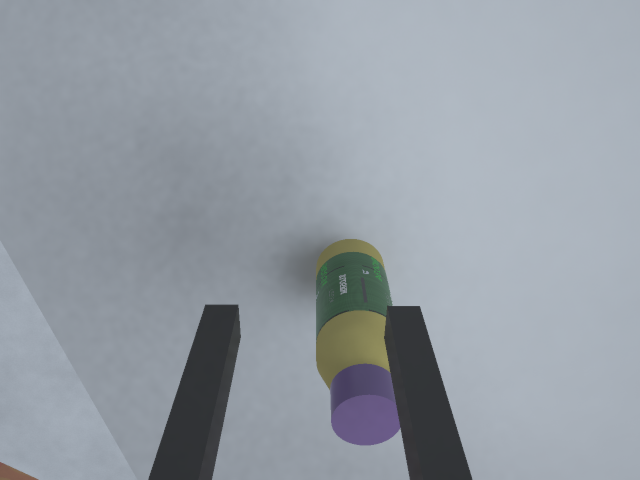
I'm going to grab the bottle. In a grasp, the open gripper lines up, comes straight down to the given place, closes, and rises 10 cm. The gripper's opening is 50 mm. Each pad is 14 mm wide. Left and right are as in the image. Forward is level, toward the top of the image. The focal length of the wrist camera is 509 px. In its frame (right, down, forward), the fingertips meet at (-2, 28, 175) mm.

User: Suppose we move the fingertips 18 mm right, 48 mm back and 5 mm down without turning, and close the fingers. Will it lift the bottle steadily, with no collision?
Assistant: Yes.
